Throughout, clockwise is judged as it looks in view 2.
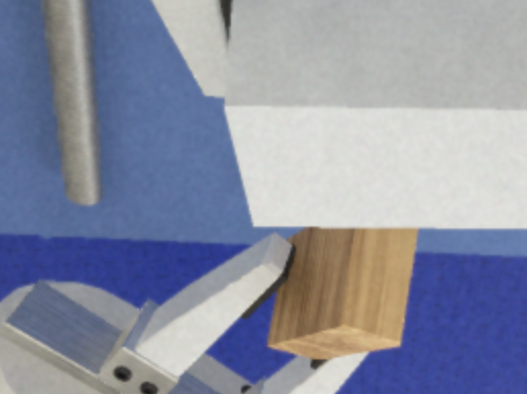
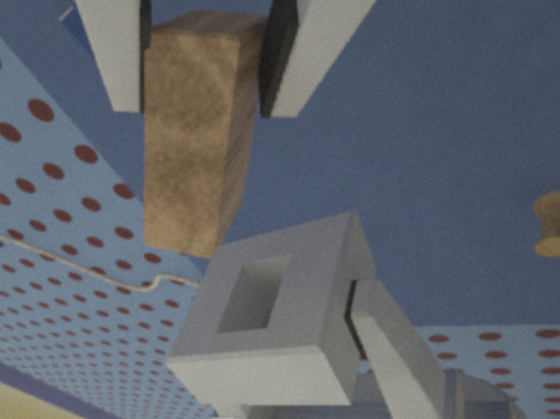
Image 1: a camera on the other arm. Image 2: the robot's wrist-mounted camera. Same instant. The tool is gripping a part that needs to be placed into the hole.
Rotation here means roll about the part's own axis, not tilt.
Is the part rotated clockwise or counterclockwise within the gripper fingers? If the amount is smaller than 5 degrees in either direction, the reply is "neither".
clockwise

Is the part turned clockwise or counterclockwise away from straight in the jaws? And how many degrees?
clockwise, 20 degrees

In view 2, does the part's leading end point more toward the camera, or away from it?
away
